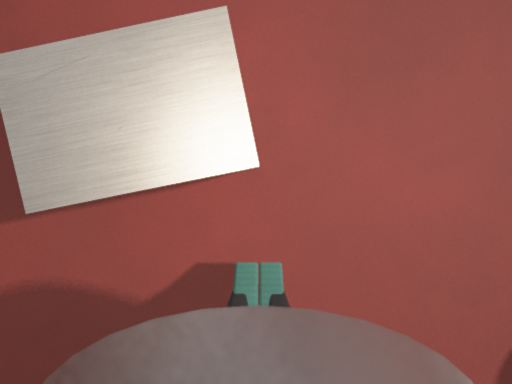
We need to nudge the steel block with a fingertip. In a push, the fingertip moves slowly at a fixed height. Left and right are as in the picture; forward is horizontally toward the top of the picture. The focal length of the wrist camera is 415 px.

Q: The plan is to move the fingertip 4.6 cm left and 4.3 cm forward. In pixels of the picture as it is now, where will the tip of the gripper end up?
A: [100, 134]

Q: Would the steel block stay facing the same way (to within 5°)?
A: No.
